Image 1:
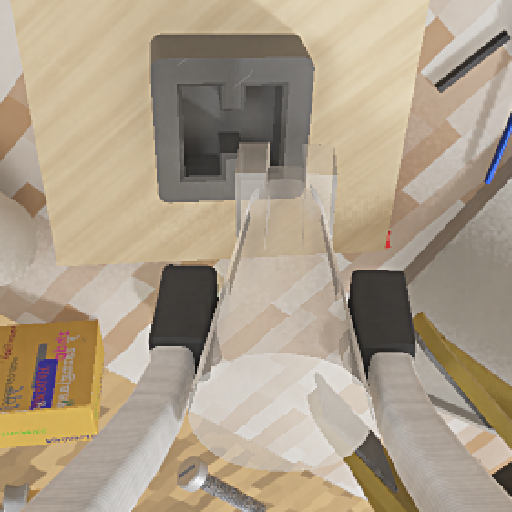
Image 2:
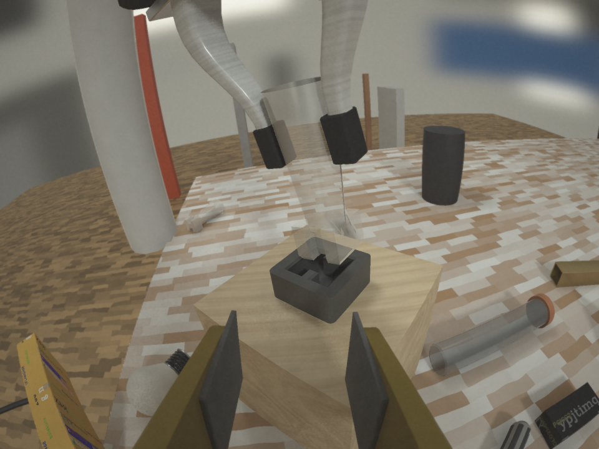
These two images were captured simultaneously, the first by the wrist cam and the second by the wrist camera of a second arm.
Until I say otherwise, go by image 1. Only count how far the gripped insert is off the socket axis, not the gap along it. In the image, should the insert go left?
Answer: Yes

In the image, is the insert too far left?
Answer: No

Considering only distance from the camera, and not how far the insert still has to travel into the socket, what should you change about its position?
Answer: Move it closer to the camera

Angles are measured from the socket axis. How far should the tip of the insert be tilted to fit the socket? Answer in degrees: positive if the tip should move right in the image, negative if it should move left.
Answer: -9°

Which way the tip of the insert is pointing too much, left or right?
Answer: It points too much to the right.

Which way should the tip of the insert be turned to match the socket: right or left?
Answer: Left

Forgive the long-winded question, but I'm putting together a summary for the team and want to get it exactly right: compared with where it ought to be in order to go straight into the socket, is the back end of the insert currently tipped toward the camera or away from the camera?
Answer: Toward

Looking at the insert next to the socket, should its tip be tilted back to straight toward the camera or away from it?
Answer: Its tip should be tilted back toward the camera.

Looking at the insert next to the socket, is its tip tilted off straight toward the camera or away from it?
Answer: Its tip is tilted off away from the camera.
